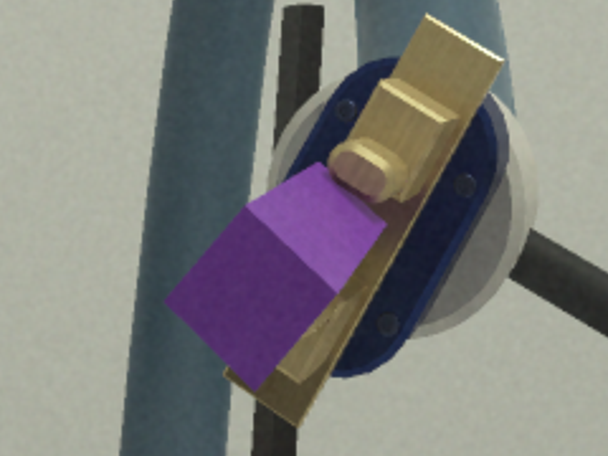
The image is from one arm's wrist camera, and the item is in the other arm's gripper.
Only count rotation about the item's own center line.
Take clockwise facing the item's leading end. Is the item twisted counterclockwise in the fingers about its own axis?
no
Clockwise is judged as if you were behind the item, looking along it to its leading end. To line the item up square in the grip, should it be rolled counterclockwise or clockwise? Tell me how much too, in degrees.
clockwise, 11 deg
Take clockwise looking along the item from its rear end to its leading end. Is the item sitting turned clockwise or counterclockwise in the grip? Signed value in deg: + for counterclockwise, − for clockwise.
11
